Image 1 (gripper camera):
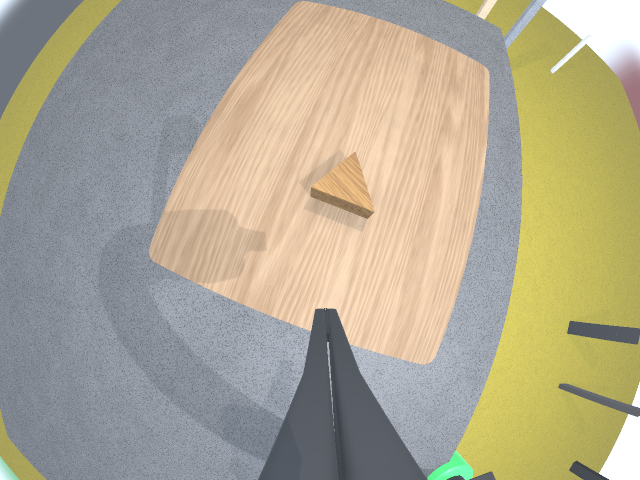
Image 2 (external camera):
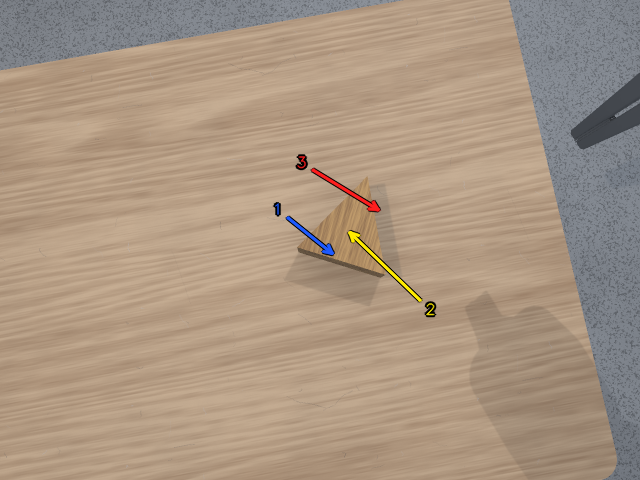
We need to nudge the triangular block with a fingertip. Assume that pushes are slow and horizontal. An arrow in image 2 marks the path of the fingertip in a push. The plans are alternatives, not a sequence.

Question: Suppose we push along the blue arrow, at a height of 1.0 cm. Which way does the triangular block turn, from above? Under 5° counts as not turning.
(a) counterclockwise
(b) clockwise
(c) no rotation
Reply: a

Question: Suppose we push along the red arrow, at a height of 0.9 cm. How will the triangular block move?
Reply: It slides, and turns clockwise by about 40° (seen from above).
